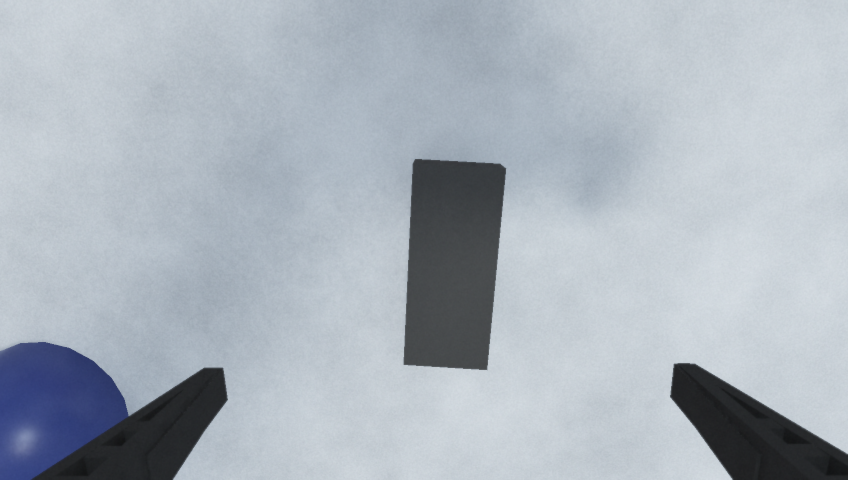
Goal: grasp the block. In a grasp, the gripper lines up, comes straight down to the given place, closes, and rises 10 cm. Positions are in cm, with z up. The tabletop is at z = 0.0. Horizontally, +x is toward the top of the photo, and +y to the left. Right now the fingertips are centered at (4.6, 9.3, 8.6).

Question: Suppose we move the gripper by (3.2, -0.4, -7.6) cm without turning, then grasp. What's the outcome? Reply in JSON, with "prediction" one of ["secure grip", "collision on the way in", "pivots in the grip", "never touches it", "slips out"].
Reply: {"prediction": "secure grip"}
